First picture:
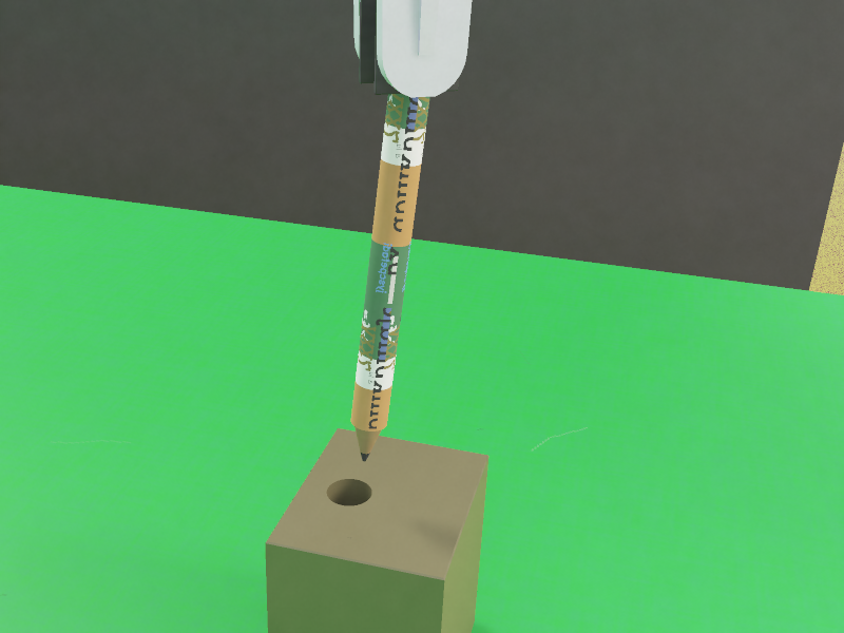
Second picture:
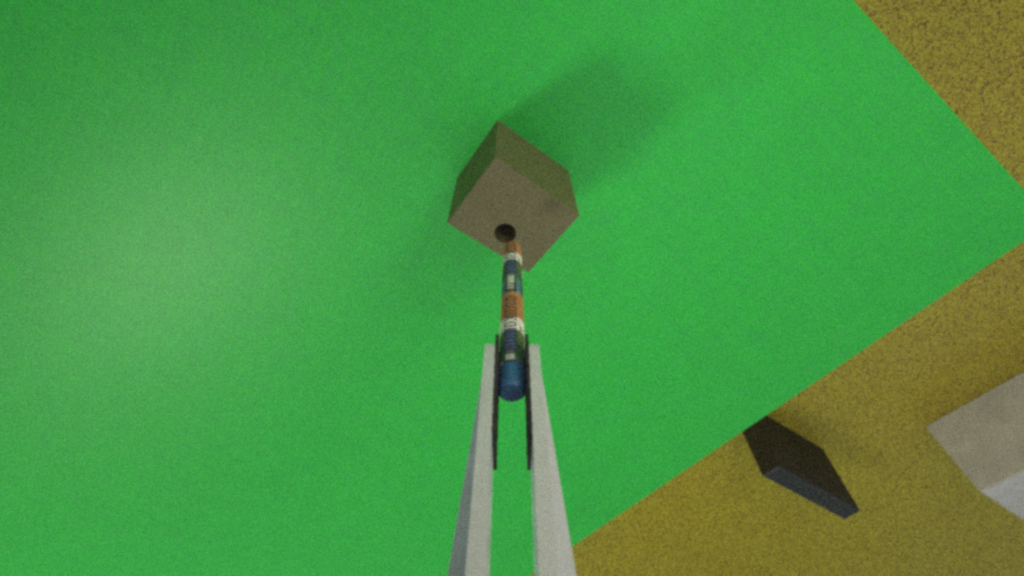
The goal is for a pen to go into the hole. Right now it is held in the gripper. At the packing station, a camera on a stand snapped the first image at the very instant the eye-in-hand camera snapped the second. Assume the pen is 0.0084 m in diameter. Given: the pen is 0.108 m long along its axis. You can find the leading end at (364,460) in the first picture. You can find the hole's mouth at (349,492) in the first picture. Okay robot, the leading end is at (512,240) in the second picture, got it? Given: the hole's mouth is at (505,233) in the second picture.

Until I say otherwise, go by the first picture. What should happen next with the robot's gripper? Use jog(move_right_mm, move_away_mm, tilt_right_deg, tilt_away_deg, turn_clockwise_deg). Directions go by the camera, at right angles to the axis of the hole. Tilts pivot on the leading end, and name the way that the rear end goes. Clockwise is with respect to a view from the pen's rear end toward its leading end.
jog(-3.4, 2.6, -5, -2, 0)
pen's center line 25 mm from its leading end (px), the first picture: (375,366)
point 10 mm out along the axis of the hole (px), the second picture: (505,243)
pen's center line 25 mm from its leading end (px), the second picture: (512,264)
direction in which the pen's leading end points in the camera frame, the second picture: [0.00, -0.50, 0.87]
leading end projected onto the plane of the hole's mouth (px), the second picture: (512,229)
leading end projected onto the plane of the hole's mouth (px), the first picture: (363,498)
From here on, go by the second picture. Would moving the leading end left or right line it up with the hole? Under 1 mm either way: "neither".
left
